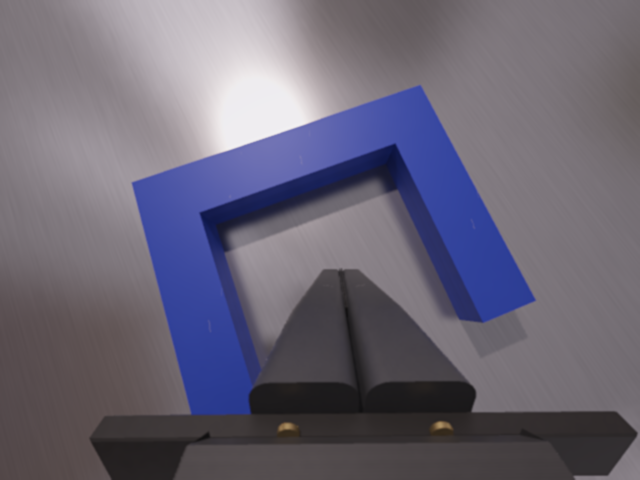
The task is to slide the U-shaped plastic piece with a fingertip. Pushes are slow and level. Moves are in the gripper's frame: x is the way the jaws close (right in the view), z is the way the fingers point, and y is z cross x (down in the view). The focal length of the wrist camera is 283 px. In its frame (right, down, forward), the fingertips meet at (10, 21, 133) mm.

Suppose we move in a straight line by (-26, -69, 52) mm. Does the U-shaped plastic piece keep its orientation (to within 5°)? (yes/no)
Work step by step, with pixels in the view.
The push goes from (340, 283) to (288, 122).
In the view, it goes mostly up.
The center of mass is at (314, 218).
The push's line passes through the center of mass.
Pushing up, through the center of mass, slides it with almost no turn.
Answer: yes
